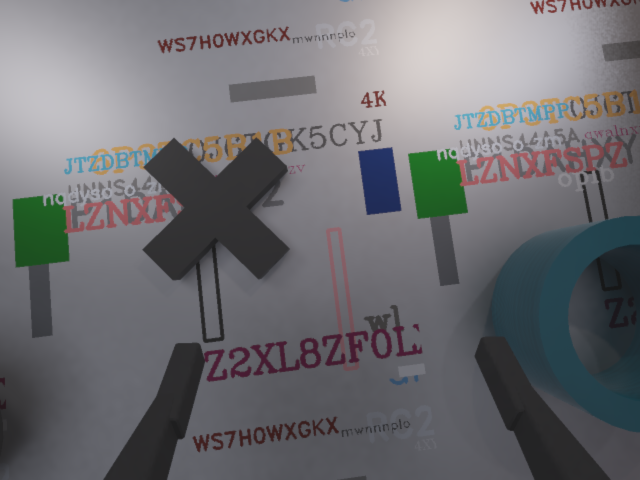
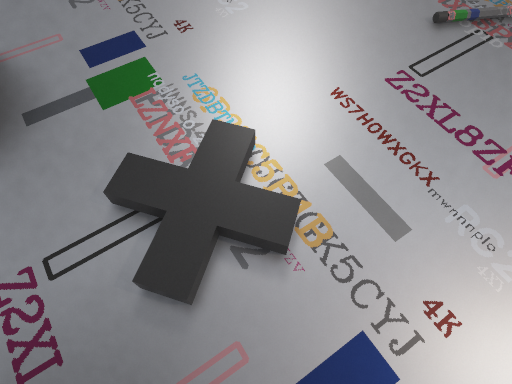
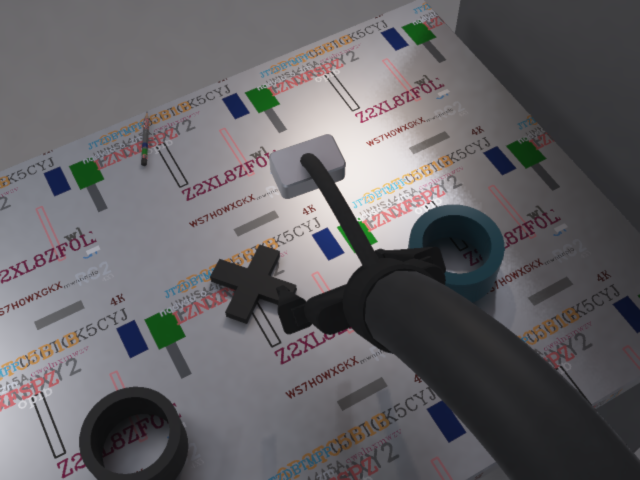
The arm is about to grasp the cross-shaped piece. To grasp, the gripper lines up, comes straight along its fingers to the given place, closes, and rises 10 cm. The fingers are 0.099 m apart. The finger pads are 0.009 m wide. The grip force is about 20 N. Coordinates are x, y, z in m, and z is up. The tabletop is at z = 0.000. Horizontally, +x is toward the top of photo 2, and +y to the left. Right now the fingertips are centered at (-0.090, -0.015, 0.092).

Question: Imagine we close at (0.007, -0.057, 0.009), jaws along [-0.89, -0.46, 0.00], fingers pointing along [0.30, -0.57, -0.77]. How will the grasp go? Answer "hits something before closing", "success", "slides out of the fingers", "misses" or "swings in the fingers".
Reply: slides out of the fingers
